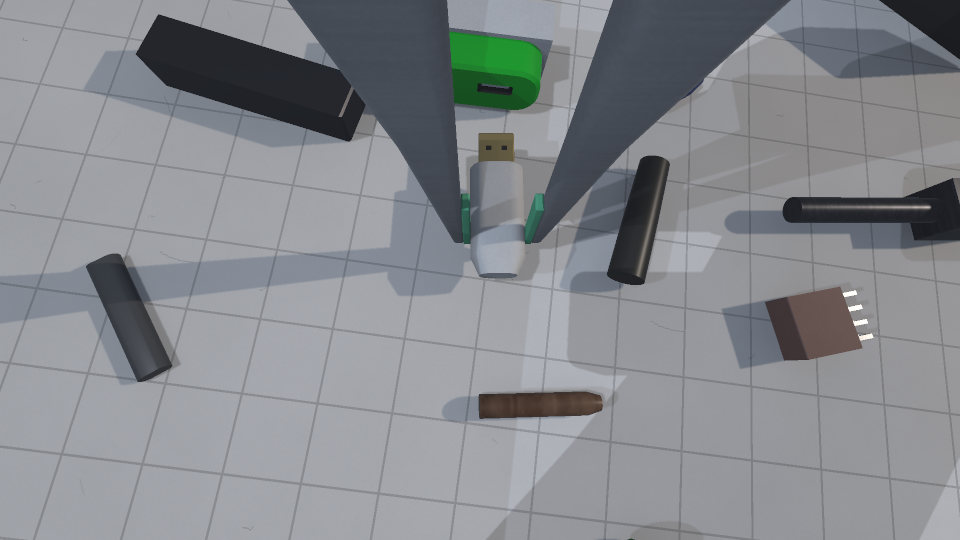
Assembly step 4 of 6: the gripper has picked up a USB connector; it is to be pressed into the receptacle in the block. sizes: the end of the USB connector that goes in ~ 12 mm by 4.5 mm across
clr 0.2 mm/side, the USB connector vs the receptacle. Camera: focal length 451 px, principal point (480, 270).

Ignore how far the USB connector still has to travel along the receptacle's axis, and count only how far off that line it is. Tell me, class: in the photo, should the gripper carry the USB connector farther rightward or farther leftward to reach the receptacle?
It should carry it farther leftward.
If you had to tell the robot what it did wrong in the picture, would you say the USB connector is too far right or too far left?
I'd say it's too far right.
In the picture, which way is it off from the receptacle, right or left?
right
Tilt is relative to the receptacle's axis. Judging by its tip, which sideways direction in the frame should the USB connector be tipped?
Right
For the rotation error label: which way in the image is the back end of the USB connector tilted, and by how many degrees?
Right, 5.3°
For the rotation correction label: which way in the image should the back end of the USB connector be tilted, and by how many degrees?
Left, 5.3°
